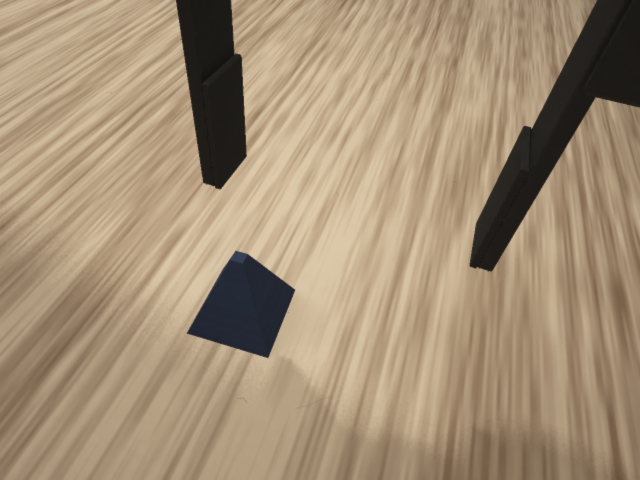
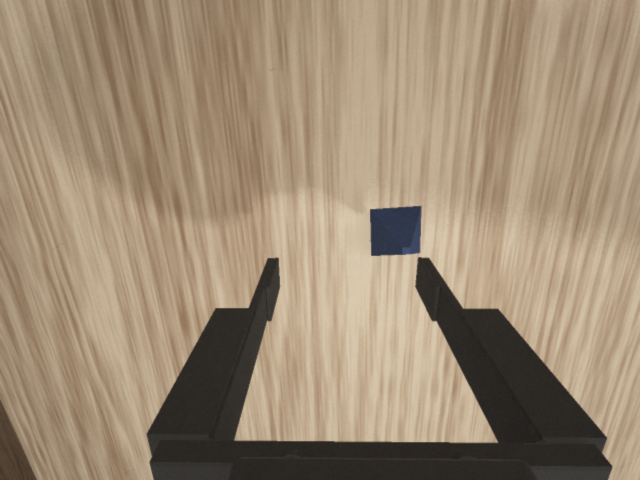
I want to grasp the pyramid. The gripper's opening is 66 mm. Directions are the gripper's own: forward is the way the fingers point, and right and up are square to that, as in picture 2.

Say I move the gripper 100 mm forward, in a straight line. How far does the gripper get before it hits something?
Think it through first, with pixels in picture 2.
Path of the gripper's tip: (347, 272) to (340, 213)
Height above the table: 86 mm to -14 mm
After 51 mm, a finger hits the pyramid at (402, 247).
Answer: About 51 mm
